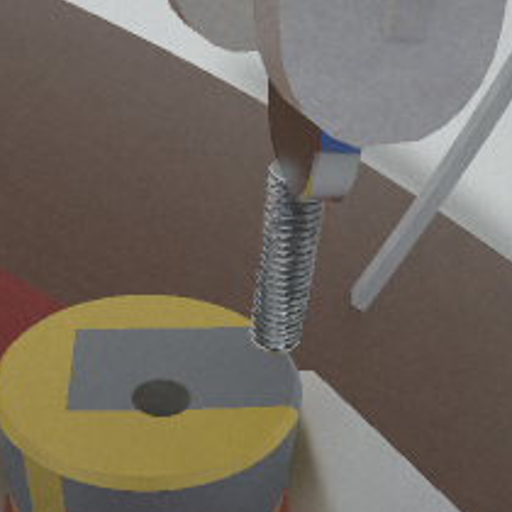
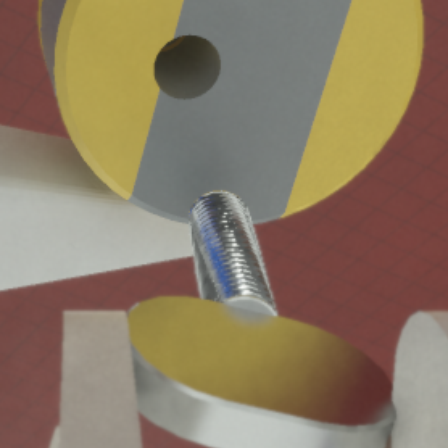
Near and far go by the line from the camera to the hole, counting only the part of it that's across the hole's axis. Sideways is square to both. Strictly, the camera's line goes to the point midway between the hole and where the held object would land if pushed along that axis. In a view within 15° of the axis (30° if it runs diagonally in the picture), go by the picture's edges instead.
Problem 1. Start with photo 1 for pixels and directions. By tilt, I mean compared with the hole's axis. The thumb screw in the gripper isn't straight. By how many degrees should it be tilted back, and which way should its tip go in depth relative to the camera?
9°, tip toward the camera

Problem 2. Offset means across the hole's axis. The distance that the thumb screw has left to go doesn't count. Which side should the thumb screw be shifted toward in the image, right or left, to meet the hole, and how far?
Left, 12 mm

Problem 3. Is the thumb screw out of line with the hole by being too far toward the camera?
No

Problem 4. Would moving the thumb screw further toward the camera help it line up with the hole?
Yes
